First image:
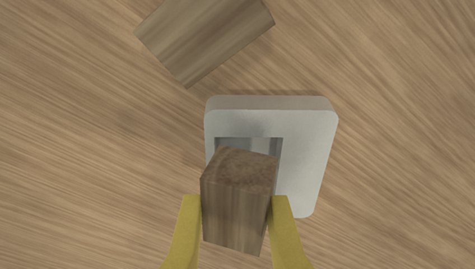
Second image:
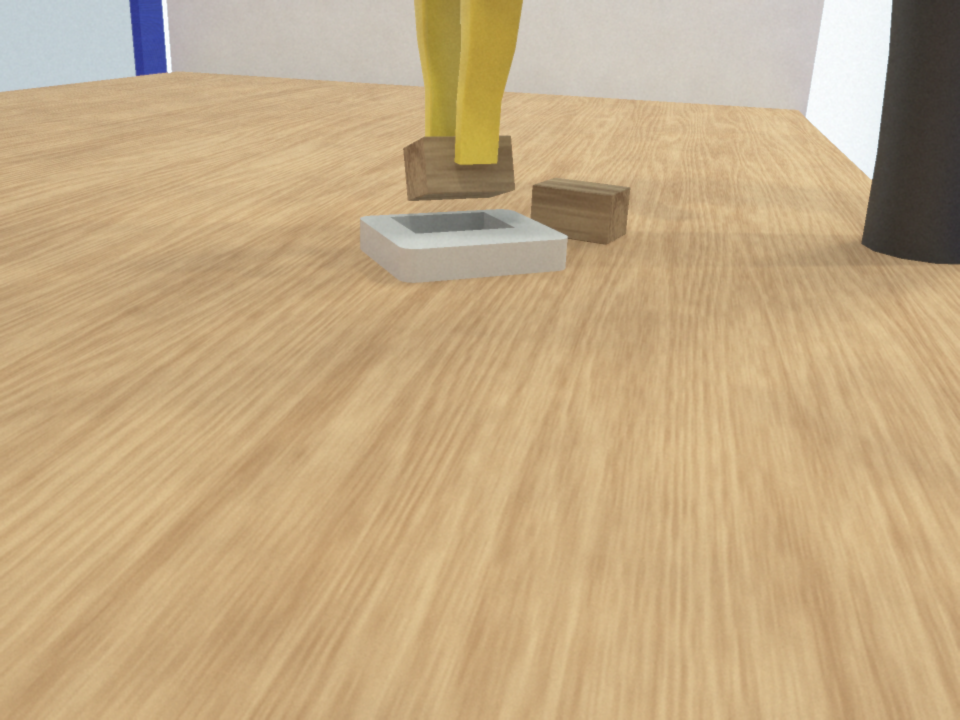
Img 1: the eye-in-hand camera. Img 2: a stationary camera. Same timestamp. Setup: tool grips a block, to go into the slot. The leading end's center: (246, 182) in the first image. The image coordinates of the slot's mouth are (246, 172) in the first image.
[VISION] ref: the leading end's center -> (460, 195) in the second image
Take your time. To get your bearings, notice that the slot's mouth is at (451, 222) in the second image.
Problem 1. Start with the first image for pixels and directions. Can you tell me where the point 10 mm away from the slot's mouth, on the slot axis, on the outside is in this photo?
(247, 185)
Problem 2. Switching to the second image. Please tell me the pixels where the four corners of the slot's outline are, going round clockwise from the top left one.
(390, 217), (484, 212), (515, 227), (415, 233)
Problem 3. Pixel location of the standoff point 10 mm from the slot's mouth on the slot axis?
(452, 202)
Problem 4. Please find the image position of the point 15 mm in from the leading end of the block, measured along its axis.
(458, 165)
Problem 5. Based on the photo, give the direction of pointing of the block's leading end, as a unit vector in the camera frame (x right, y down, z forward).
[0.08, 0.99, 0.08]
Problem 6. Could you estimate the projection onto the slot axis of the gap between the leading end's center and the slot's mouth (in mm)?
12.8 mm
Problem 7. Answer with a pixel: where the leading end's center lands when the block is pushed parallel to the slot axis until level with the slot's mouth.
(460, 221)
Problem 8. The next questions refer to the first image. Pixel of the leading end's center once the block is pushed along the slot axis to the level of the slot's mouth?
(245, 166)
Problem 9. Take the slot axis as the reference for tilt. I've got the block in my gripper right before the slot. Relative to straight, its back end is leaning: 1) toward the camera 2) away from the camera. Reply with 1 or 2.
1
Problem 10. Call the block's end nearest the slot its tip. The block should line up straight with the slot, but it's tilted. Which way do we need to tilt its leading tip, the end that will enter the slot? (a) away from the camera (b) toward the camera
b
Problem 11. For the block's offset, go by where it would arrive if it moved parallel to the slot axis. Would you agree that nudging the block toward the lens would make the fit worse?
Yes
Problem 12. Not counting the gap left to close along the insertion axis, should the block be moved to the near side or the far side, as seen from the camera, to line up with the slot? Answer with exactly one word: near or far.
far
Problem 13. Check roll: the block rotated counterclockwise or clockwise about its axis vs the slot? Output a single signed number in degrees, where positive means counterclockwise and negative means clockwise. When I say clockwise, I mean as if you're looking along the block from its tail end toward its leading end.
-1
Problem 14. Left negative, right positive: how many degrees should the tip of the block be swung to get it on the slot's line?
-18°
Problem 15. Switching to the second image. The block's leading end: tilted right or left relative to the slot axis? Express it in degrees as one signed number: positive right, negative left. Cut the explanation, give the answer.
7
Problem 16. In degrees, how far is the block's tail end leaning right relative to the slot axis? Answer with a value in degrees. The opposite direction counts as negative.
-7
